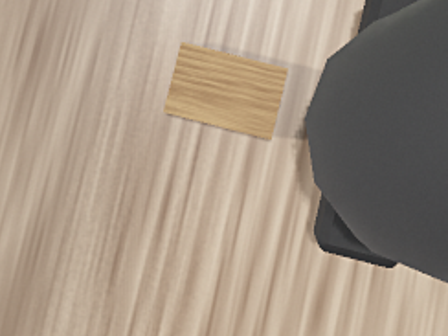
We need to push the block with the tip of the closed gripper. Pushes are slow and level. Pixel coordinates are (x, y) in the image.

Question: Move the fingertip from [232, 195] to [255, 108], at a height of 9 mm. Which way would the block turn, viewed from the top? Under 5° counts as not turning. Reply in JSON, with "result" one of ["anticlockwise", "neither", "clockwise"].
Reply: {"result": "anticlockwise"}
